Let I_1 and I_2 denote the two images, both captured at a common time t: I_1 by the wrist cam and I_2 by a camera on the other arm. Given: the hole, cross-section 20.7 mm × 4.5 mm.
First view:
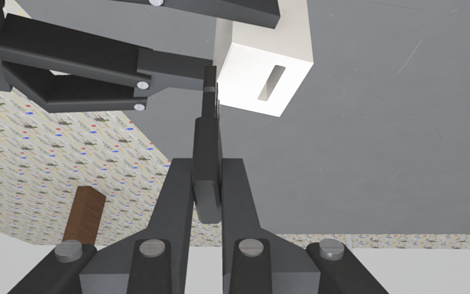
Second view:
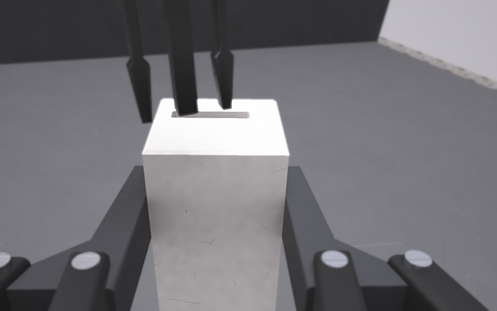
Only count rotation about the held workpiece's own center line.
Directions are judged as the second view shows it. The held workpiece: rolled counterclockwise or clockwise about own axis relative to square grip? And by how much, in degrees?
Counterclockwise, 4.0°
